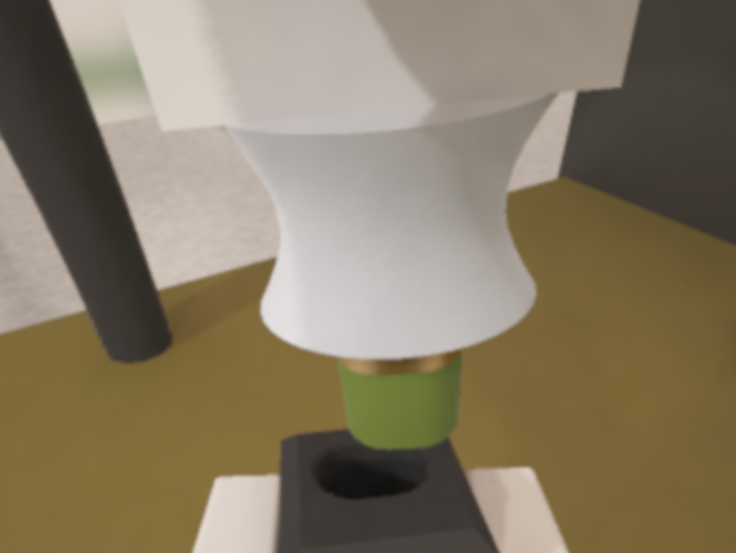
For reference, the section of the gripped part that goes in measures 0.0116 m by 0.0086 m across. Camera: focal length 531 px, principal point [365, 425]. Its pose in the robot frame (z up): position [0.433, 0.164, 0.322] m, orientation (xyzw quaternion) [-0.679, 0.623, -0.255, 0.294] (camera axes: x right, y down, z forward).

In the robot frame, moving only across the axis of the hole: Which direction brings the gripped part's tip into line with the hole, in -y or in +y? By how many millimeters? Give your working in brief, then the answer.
Move right ≈ -3.4 mm, along [0.08, -1.00, 0.02]
Move away from the camera ≈ -0.3 mm, along [0.98, 0.08, -0.16]
y: -3.4 × -1.0 + -0.3 × 0.08 = 3.4 mm
Answer: 3.4 mm +y
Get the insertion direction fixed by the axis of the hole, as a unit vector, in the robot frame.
[-0.16, -0.03, -0.99]
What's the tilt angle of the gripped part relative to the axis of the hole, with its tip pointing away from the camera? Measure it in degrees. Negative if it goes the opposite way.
11
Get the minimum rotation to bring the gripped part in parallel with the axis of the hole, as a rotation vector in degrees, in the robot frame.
[2, 11, -1]
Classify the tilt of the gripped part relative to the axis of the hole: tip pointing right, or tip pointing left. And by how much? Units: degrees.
3 deg right
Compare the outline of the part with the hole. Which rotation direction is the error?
Clockwise
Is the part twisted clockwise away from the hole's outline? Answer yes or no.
Yes
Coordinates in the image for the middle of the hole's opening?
[371, 465]
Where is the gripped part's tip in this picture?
[402, 419]
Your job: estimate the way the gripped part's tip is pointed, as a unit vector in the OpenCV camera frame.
[0.09, 0.70, 0.71]
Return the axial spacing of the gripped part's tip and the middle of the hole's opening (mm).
5.8
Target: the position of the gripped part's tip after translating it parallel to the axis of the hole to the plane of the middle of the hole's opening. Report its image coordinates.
[402, 462]
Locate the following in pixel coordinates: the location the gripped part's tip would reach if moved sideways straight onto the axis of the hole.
[370, 421]
